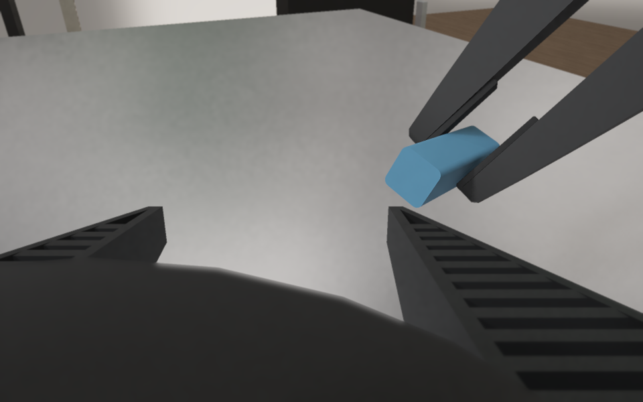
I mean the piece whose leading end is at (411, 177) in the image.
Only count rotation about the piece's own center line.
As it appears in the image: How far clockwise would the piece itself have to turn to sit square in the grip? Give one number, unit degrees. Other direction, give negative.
9

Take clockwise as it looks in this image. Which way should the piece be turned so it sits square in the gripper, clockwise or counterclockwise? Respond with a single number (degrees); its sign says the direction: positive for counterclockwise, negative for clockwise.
-9
